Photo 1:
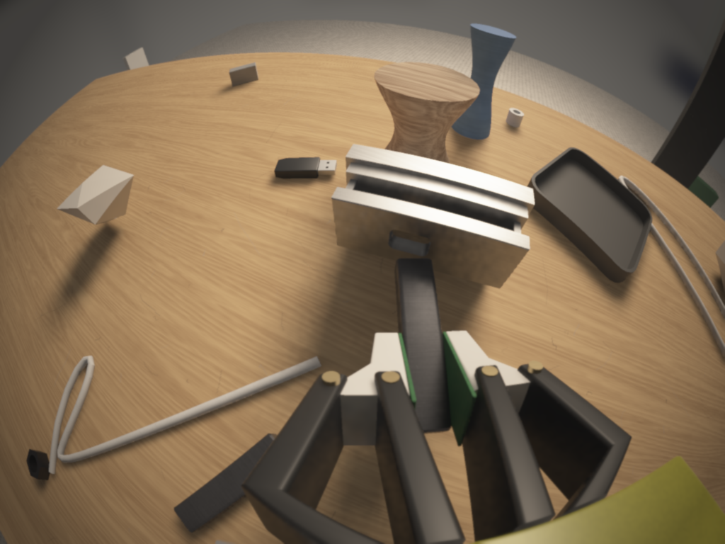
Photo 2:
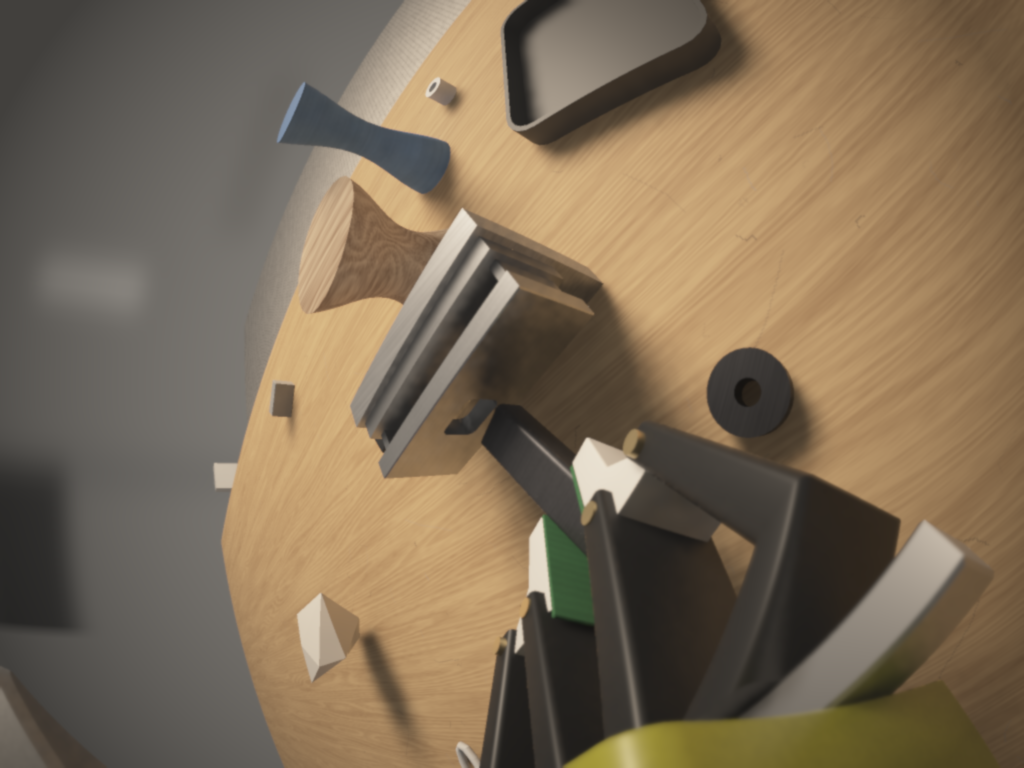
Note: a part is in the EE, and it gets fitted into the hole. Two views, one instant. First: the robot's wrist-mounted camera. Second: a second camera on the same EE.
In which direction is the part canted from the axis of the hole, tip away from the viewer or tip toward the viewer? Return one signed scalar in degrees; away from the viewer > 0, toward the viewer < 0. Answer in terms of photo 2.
14

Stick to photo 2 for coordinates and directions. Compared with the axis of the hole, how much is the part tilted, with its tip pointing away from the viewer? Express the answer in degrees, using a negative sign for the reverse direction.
14

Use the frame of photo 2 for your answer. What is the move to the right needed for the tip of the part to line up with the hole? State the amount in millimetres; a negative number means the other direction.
-7.0

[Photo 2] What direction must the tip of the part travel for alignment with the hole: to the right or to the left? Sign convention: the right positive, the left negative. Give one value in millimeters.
-7.0

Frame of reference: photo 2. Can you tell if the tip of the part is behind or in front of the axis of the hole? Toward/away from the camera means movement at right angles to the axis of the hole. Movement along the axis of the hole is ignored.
behind

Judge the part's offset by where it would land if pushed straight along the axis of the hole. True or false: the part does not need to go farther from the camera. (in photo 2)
True

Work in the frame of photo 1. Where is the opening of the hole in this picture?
(409, 243)

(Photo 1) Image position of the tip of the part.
(412, 264)

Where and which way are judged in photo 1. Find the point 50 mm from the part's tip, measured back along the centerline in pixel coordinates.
(424, 387)

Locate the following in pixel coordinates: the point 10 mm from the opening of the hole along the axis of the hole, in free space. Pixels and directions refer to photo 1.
(403, 263)

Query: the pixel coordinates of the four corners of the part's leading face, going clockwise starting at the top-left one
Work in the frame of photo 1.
(398, 258), (429, 258), (426, 270), (396, 270)

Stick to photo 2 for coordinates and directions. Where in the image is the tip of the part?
(500, 423)

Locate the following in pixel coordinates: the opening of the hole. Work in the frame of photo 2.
(470, 418)

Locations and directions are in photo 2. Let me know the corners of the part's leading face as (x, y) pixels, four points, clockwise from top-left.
(497, 404), (519, 406), (502, 441), (480, 441)

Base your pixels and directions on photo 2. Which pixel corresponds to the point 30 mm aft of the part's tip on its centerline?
(563, 486)

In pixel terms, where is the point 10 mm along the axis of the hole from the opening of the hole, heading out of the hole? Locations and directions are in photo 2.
(484, 444)

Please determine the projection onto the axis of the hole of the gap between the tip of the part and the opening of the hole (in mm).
5.0 mm

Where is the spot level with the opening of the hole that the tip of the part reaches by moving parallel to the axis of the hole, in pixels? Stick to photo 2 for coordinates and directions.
(493, 411)

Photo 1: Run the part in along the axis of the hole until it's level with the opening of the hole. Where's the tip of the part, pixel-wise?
(415, 255)

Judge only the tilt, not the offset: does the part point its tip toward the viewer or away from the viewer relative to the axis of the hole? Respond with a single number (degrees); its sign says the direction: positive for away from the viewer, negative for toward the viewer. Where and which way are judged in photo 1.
3

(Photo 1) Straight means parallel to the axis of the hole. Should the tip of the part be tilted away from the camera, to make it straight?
No
